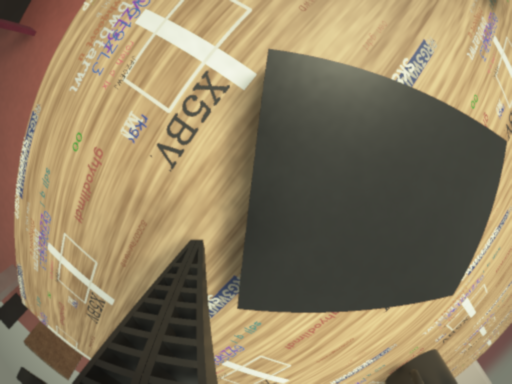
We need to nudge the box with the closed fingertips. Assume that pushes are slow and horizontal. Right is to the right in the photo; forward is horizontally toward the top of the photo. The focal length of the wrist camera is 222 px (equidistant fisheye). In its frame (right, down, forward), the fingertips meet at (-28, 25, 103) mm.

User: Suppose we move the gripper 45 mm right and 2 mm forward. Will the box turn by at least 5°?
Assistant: No

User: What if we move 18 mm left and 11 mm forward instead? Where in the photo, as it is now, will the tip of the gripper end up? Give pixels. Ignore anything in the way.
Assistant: (159, 221)
